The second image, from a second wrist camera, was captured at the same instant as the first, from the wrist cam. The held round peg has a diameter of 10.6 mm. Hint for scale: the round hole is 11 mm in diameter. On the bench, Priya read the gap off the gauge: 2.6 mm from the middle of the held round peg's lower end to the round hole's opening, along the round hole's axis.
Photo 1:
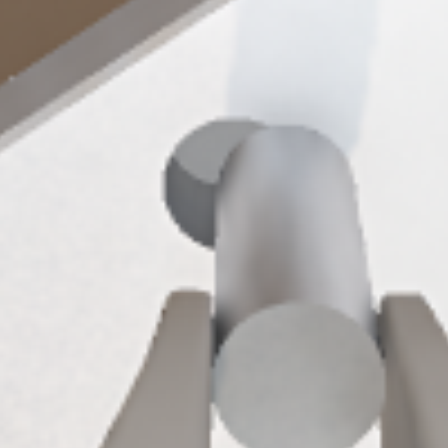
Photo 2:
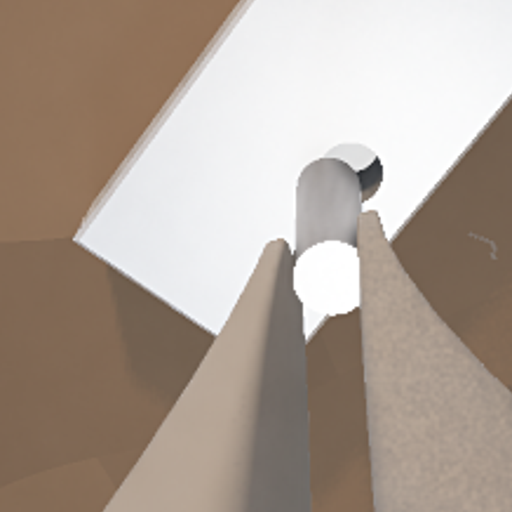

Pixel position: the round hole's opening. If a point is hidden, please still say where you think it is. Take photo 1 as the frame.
[233, 185]

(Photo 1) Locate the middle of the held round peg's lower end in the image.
[286, 190]

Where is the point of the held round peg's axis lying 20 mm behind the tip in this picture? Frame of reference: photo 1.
[292, 277]

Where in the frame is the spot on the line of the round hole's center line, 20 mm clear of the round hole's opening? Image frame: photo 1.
[239, 268]

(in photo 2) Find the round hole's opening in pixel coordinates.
[350, 174]

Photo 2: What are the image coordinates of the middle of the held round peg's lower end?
[328, 188]

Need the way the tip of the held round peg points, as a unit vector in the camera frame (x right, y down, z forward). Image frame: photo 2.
[-0.01, -0.37, 0.93]

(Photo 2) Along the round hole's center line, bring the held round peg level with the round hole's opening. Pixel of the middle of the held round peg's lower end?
[328, 183]

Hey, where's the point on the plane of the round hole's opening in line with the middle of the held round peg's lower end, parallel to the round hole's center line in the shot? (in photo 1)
[284, 180]

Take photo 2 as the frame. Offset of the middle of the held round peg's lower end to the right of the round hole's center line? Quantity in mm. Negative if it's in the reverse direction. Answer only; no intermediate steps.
-3.7

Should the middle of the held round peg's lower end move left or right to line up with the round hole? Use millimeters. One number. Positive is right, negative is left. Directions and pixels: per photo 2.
3.7

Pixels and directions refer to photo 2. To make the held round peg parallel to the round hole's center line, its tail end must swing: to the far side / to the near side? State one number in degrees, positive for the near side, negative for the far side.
-1

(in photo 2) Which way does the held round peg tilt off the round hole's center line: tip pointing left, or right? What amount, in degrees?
Left, 1°

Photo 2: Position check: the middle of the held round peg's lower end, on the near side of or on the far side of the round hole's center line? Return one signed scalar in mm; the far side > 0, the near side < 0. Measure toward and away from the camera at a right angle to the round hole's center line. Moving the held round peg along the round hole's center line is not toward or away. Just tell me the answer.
1.6

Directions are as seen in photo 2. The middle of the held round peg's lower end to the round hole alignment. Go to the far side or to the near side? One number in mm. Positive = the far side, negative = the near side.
-1.6

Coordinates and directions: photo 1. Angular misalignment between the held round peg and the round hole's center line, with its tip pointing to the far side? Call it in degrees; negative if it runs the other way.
0
